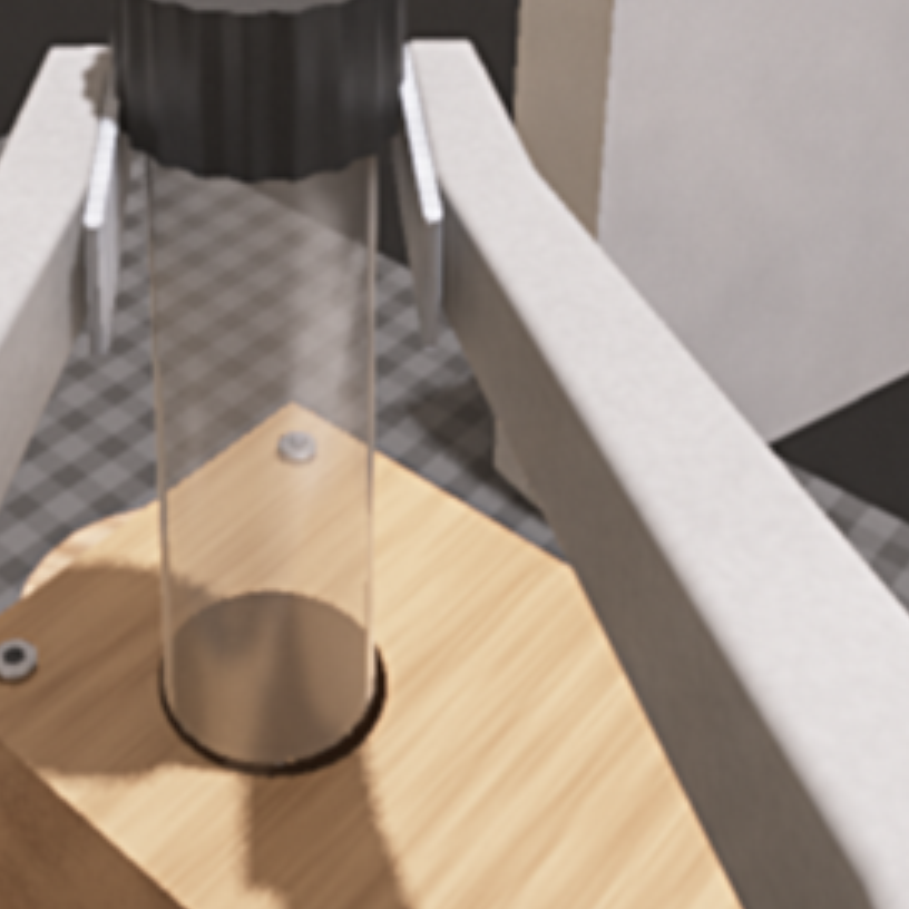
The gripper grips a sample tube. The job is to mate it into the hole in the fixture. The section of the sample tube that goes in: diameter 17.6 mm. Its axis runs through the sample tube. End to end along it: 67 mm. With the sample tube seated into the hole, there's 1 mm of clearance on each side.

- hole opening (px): x=273, y=677
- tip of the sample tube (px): x=269, y=683
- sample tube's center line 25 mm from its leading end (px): x=264, y=430
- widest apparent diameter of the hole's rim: 230 px
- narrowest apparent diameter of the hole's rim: 186 px
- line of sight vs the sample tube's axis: 45°
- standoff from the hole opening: 0.4 mm
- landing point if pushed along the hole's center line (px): x=269, y=687

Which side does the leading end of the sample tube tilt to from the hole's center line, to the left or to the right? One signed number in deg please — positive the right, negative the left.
1

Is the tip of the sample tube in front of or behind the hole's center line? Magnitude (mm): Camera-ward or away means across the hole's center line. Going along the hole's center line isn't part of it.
in front, 1.0 mm

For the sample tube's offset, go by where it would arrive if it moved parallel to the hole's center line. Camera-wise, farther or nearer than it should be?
Nearer
